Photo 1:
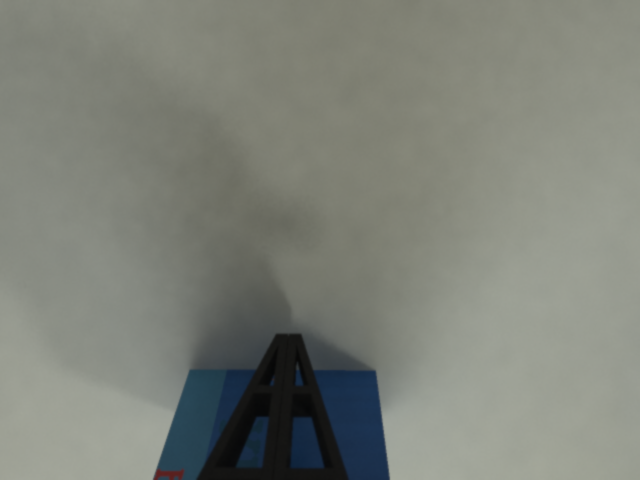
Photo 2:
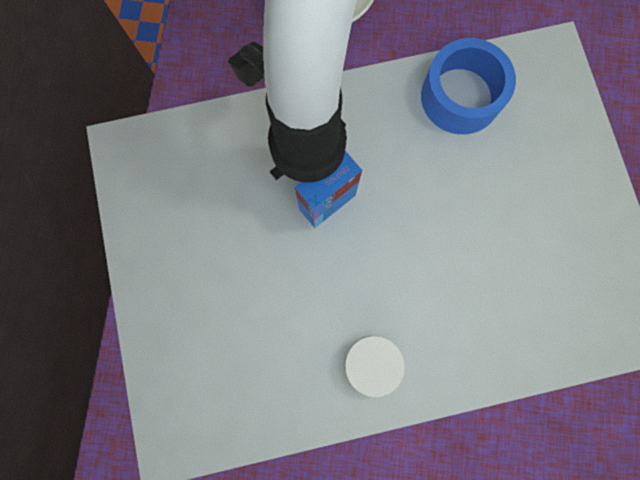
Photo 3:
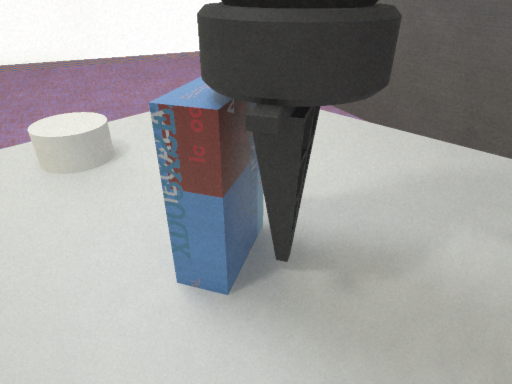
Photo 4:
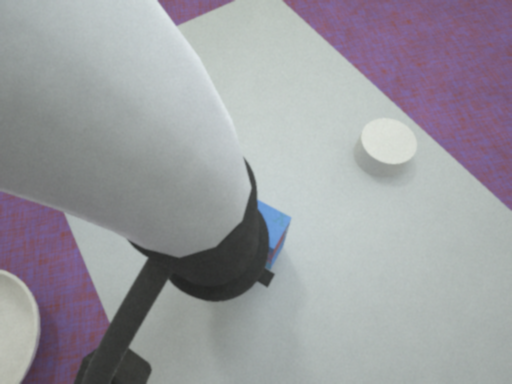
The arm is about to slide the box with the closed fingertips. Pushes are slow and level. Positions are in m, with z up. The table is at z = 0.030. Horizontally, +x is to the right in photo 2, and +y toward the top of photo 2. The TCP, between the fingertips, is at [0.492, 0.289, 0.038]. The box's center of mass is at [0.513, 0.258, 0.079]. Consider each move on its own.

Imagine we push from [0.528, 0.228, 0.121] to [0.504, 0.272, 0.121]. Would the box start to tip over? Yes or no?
Yes

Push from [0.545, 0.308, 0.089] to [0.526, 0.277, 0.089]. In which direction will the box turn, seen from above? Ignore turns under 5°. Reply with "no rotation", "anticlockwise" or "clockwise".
no rotation

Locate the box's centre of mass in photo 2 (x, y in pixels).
[328, 191]

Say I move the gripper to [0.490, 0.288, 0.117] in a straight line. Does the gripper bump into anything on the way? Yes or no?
No

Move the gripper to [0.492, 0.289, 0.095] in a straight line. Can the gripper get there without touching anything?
Yes.

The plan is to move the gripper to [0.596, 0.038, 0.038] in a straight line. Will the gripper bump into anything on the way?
Yes

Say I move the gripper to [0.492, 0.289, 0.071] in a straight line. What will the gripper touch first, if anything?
Nothing
